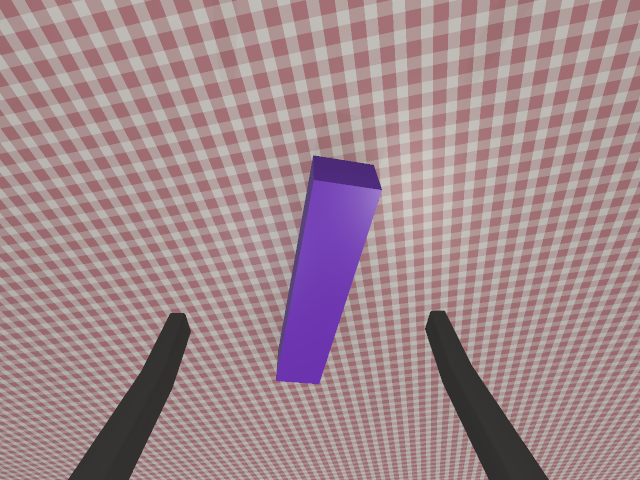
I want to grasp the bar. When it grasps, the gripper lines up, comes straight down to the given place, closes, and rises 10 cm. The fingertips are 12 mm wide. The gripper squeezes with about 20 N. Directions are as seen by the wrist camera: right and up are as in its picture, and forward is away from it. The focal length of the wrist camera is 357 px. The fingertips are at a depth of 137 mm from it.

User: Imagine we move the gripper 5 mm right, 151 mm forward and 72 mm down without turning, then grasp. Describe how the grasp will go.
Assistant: The fingers miss it, and close on air.

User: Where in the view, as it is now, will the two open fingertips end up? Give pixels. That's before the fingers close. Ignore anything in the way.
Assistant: [263, 368] and [377, 366]

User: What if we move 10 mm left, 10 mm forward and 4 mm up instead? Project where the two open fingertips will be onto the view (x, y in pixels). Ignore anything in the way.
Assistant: [172, 308] and [396, 306]

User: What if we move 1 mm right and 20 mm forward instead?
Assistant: [208, 312] and [416, 310]
